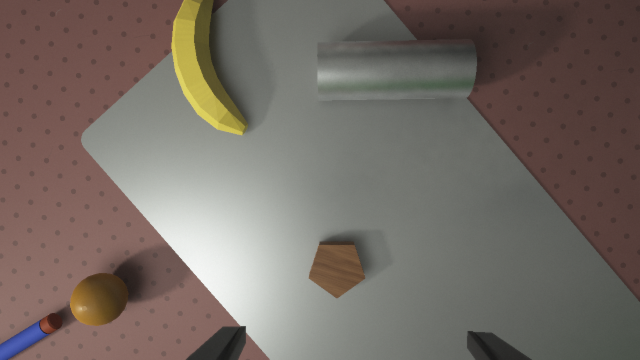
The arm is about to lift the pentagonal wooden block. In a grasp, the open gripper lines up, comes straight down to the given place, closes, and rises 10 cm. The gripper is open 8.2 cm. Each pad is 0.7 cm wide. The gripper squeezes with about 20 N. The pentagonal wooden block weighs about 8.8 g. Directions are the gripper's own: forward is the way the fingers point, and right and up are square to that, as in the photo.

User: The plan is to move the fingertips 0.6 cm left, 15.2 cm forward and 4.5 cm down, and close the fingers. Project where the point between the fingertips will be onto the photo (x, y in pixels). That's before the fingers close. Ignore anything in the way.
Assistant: (334, 306)

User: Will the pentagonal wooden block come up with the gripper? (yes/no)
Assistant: no

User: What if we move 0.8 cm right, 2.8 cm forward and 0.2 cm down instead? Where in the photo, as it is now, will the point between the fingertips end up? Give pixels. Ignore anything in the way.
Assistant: (370, 313)

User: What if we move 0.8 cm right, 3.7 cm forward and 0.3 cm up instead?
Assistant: (368, 296)
